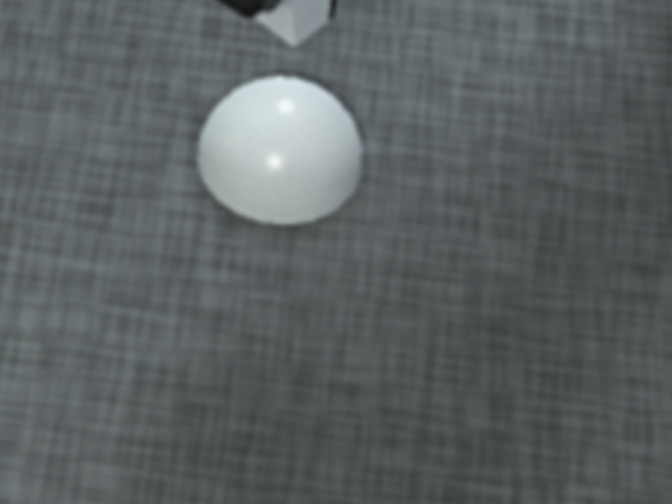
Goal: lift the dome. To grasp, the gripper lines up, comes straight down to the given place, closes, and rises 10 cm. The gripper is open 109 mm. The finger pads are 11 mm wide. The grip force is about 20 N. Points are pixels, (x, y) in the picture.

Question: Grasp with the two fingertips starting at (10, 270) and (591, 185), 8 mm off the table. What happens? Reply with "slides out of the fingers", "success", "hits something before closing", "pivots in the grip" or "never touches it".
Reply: never touches it
